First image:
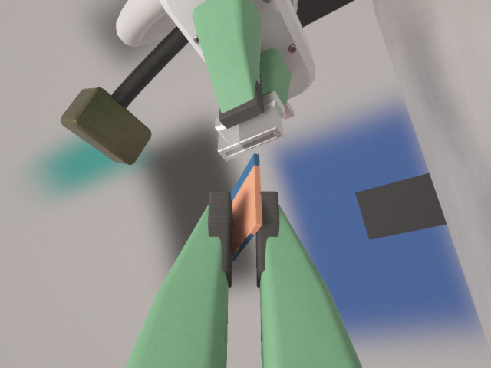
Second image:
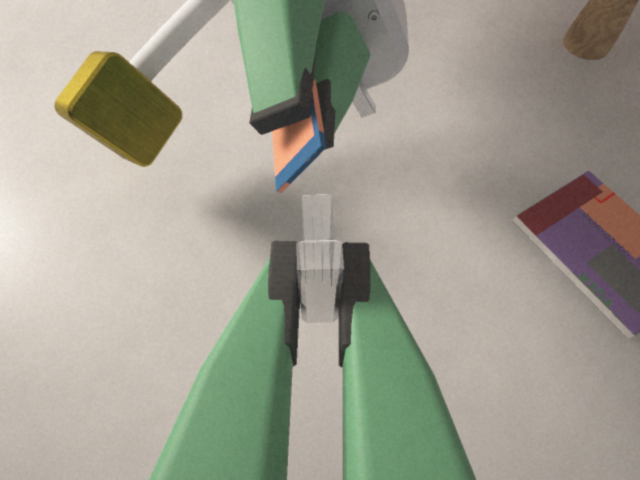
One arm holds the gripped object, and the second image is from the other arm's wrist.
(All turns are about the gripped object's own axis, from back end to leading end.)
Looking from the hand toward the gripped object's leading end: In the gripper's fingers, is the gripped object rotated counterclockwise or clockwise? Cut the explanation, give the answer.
clockwise
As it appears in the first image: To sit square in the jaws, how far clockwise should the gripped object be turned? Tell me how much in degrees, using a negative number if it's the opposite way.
-23
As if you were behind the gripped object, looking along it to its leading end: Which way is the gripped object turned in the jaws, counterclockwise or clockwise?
clockwise
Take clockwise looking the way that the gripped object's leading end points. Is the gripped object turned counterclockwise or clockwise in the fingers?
clockwise
